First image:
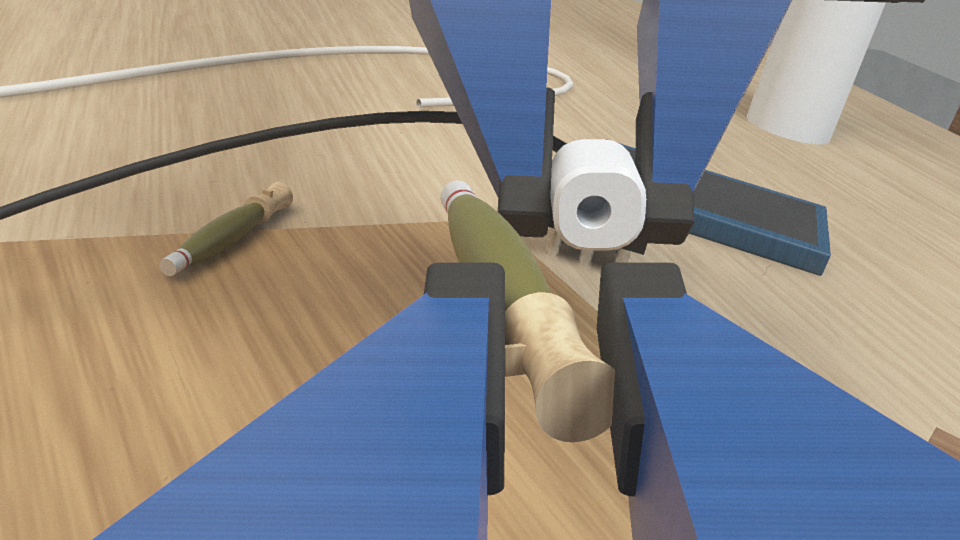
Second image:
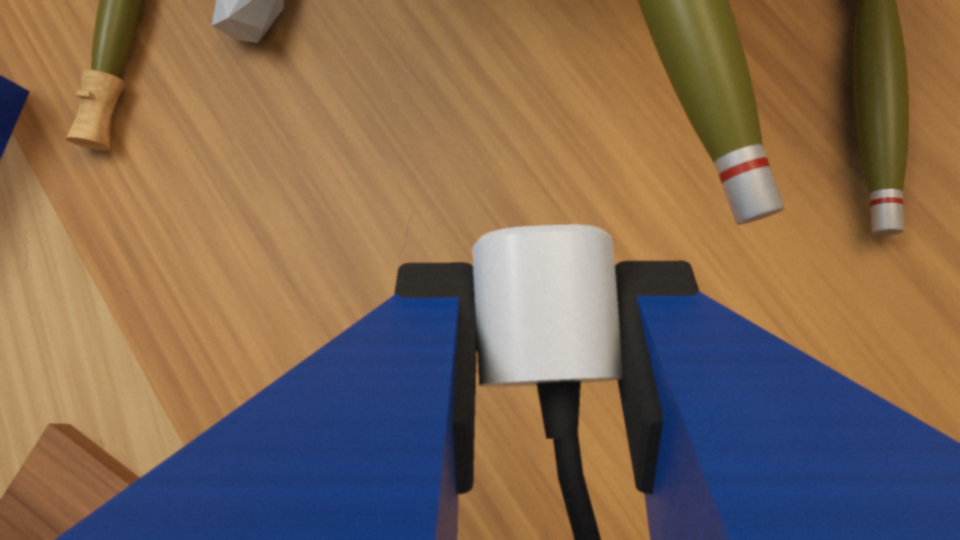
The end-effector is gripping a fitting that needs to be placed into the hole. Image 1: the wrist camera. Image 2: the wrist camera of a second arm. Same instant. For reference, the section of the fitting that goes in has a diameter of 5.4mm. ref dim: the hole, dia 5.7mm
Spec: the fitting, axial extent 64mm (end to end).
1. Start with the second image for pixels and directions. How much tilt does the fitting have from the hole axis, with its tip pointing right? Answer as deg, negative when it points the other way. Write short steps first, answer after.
Tip at (760, 216)
20 mm back along its center line: (700, 50)
If it were straight, that would be at (742, 44)
The difference has a component of 43.6 px left
At about 9.23 px/mm, that's 43.6 / 9.23 = 4.7 mm
Its back end leans asin(4.7 / 20) = 14° that way, so its tip points right
So: 14
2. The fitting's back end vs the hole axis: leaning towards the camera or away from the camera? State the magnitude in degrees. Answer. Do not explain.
4 degrees towards
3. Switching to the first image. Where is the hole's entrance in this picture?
(593, 212)
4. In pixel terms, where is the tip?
(456, 195)
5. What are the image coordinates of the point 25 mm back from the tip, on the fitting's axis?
(490, 253)
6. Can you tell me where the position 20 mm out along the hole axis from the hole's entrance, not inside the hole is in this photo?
(606, 261)
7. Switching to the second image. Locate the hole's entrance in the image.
(549, 238)
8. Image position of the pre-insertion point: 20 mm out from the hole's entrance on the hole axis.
(539, 70)
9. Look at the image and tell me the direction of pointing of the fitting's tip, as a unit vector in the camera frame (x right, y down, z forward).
[0.29, 0.95, -0.15]
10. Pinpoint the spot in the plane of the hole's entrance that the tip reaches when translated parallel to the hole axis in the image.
(761, 223)
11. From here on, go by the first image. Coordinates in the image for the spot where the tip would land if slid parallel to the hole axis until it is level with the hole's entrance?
(456, 194)
